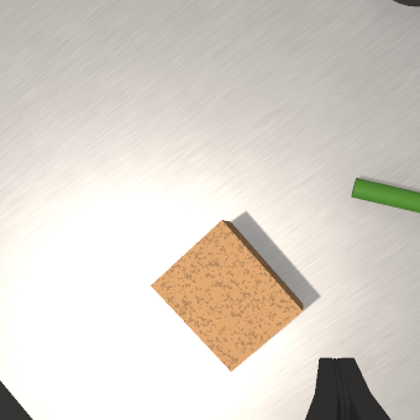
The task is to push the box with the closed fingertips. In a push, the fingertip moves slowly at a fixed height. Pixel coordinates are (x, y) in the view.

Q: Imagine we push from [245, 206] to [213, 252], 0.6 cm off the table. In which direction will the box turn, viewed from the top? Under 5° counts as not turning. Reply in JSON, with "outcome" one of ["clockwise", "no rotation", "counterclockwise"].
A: {"outcome": "counterclockwise"}
